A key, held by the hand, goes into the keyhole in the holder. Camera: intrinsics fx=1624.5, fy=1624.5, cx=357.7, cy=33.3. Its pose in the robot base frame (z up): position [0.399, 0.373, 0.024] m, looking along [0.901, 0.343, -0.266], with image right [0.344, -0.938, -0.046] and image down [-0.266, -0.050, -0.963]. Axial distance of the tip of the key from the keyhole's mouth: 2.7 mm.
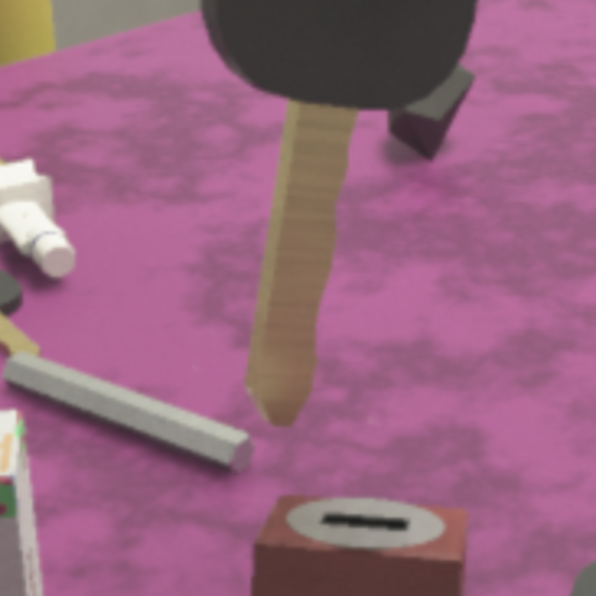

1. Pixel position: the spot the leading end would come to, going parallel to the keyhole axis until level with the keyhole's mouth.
(275, 452)
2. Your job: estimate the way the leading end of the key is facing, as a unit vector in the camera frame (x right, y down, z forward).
[-0.15, 0.99, 0.02]
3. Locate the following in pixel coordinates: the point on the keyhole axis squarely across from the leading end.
(367, 487)
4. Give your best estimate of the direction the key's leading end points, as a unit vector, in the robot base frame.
[-0.29, 0.10, -0.95]
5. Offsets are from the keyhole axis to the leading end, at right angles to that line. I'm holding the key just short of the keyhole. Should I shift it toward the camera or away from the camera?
I should shift it toward the camera.
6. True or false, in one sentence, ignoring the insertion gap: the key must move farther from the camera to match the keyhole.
False, it must not move farther from the camera.
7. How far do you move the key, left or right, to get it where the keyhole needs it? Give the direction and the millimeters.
7.8 mm right
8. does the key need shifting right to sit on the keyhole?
yes
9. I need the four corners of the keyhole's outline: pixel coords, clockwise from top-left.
(324, 512), (410, 519), (407, 532), (319, 525)
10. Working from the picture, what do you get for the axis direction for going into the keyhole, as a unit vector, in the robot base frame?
[-0.27, 0.00, -0.96]
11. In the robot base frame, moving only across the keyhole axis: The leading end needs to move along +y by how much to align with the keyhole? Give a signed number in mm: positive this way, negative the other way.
-14.0
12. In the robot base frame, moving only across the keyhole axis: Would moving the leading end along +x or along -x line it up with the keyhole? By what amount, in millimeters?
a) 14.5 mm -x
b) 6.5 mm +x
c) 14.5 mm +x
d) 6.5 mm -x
a
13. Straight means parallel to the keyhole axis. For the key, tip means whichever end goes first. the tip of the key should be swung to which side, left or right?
right
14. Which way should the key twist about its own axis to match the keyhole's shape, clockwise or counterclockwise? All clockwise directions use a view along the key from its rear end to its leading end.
clockwise
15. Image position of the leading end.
(276, 421)
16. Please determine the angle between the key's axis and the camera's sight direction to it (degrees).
75°
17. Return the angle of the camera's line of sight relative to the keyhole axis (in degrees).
73°
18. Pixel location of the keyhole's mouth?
(365, 522)
